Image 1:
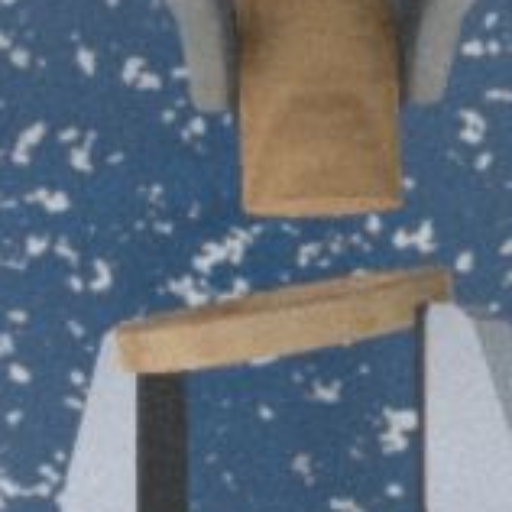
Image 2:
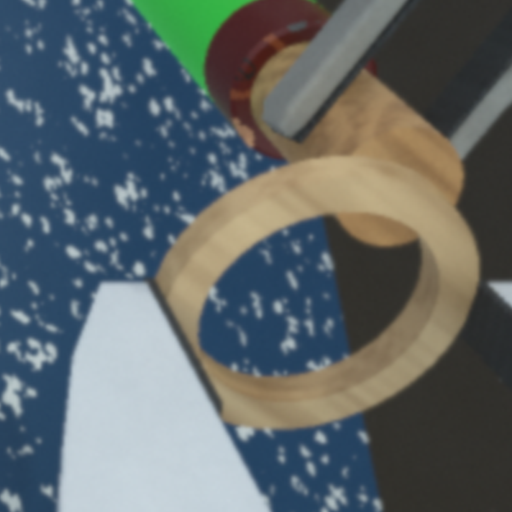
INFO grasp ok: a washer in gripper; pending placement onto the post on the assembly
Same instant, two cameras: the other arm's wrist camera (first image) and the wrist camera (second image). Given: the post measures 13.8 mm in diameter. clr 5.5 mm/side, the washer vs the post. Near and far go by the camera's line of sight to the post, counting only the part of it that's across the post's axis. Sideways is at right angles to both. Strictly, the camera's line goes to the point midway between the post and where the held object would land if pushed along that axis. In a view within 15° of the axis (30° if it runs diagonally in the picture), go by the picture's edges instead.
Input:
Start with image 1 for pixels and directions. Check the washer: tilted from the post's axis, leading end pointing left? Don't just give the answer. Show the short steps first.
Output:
Leading end at (280, 296)
10 mm back along its center line: (299, 397)
If it were straight, that would be at (284, 400)
The difference has a component of 14.7 px right
At about 10.29 px/mm, that's 14.7 / 10.29 = 1.4 mm
Its rear end leans asin(1.4 / 10) = 8° that way, so its leading end points left
So: yes
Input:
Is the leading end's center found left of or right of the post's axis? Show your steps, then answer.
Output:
Leading end at (280, 296), post at (323, 207)
Gap along the axis ≈ 7.0 mm
Pushed straight on, it lands at (278, 224)
Its miss has a component of 45.7 px left
Scale that way ≈ 10.87 px/mm
Offset = 45.7 / 10.87 = 4.2 mm
So: left
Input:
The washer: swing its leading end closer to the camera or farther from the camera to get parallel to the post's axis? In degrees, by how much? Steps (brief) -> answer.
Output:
If it were straight, the washer would be seen about 87° from end-on
It's seen about 93° from end-on
Its rear end leans 93 - 87 = 6° farther from the camera, so its leading end points closer to the camera
So: farther, 6 deg
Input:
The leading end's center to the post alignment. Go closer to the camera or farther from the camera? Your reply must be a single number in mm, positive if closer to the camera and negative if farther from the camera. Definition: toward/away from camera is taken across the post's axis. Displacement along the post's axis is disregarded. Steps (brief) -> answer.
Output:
Image 1: leading end at (280, 296), post at (323, 207)
Image 2: leading end at (303, 287), post at (398, 187)
Let g be the gap along the axis, d the offset away from image 1's camera, and s the offset to the right in image 1
s ≈ -4.2 mm
In image 1 it looks 8.4 mm out along the axis: 0.99 g + 0.11 d = 8.4
In image 2 it looks -13.7 mm across the axis (right is positive): -1.0 d + 0.08 s = -13.7
Solving: g = 7.0 mm, d = 13.4 mm
So: 13.4
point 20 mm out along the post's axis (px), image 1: (332, 436)
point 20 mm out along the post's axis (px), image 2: (487, 276)
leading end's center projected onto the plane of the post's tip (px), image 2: (281, 256)
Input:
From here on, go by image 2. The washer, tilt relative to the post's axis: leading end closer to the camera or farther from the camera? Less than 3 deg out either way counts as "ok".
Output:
closer
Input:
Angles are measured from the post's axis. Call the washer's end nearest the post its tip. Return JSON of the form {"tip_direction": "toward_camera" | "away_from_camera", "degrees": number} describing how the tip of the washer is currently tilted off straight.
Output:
{"tip_direction": "toward_camera", "degrees": 9}
